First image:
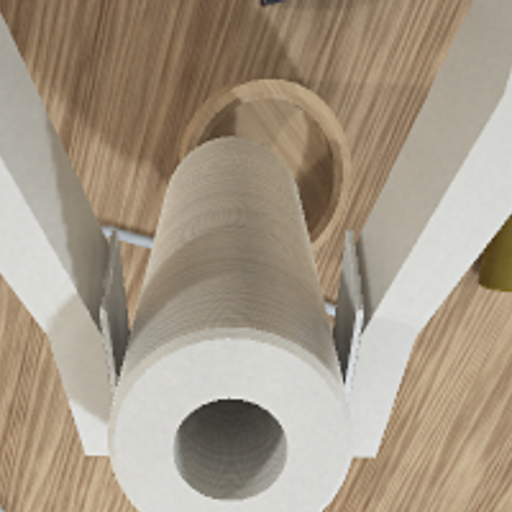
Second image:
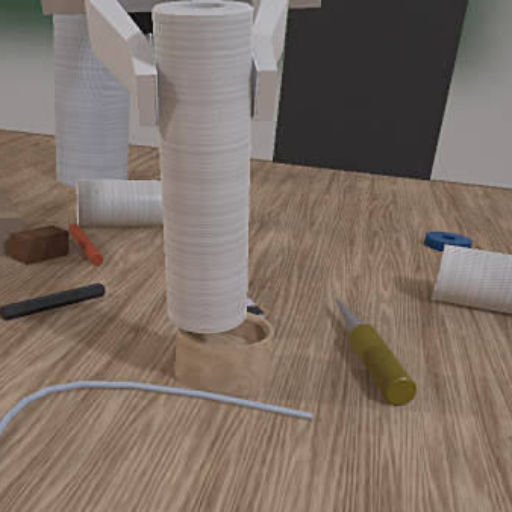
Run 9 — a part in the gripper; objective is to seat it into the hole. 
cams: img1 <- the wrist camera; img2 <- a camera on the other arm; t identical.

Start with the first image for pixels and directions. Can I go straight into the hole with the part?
Not yet. Tilt the part's back end 5° to the right and 6° toward the top of the picture, pivoting on its tip. Shift the part 10.8 mm to the right and 6.9 mm toward the top of the picture. Then push it straight in.
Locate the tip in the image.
(232, 214)
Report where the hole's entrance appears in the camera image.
(267, 181)
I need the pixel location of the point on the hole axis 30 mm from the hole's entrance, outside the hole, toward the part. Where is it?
(282, 196)
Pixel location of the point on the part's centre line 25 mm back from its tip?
(231, 241)
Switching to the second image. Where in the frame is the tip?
(207, 312)
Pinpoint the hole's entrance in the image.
(226, 326)
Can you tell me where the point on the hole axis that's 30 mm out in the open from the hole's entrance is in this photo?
(231, 269)
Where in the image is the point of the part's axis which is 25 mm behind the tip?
(206, 265)
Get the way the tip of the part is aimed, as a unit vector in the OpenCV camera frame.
[0.01, 0.83, 0.55]
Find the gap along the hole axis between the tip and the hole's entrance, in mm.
10.0 mm
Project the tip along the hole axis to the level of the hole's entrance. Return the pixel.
(205, 332)
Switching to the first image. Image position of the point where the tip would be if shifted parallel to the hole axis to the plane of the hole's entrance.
(228, 208)
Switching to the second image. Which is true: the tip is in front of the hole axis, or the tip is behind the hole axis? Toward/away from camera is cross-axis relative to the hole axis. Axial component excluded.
in front
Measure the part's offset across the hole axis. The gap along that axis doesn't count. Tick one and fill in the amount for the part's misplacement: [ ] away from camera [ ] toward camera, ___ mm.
Toward camera, 8.5 mm
